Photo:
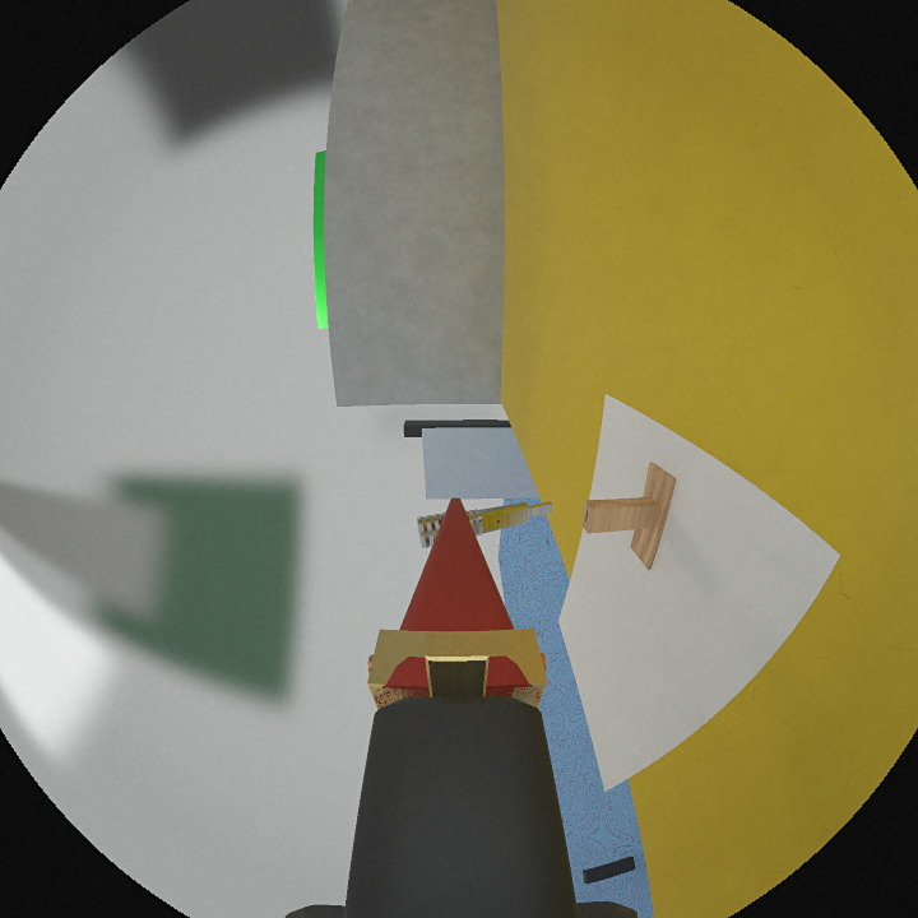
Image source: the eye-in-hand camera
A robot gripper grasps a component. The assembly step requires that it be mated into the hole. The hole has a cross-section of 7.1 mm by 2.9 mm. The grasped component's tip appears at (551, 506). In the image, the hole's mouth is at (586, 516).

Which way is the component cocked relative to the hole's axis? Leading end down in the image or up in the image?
up

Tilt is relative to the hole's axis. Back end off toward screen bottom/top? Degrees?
Toward screen bottom, 10°

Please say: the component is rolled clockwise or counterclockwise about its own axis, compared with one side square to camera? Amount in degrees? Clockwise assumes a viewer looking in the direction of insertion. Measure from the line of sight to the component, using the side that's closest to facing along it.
Hard to tell from this view: probably between 64 deg clockwise and 14 deg clockwise. A closer look or another angle would help.

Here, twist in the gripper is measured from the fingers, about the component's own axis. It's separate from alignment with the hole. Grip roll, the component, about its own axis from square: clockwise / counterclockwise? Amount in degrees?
Hard to tell from this view: somewhere between 14 deg clockwise and 36 deg counterclockwise. A closer look or another angle would help.

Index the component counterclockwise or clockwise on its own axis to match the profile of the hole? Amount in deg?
Can't tell exactly from this view: somewhere between 21 deg clockwise and 28 deg counterclockwise. A closer look or another angle would help.

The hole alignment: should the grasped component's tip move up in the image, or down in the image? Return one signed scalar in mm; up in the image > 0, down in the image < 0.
-6.6

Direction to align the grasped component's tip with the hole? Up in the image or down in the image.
down

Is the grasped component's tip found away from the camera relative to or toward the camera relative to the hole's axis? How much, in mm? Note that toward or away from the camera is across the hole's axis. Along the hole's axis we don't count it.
1.6 mm toward

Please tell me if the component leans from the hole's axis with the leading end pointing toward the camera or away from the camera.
away

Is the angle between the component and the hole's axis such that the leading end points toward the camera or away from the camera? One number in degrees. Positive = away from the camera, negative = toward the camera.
10

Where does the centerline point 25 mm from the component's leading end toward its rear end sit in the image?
(510, 515)

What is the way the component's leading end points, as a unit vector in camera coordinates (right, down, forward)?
[0.97, -0.14, 0.20]

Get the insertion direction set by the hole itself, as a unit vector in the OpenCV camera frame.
[1.00, -0.01, 0.01]

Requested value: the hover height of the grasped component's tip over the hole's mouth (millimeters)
22.1

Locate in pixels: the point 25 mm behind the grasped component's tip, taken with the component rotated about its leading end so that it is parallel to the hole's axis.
(507, 508)

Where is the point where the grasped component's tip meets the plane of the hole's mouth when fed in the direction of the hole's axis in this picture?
(586, 505)

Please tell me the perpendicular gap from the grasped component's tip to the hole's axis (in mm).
6.8
